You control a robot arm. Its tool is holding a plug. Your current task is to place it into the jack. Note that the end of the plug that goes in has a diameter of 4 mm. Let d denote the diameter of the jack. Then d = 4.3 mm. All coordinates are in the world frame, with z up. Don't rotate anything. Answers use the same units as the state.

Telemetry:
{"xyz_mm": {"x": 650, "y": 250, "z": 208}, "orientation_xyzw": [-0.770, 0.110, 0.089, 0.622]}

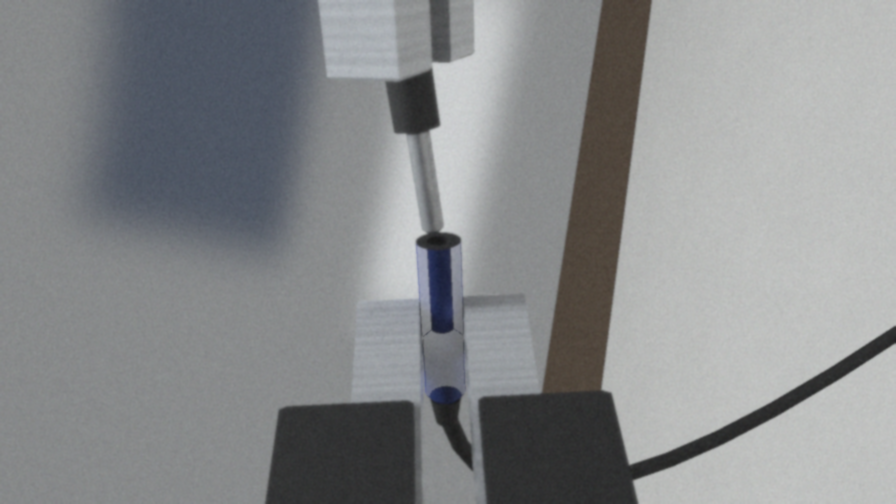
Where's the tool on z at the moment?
208 mm
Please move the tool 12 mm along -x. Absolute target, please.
{"x": 638, "y": 250, "z": 208}
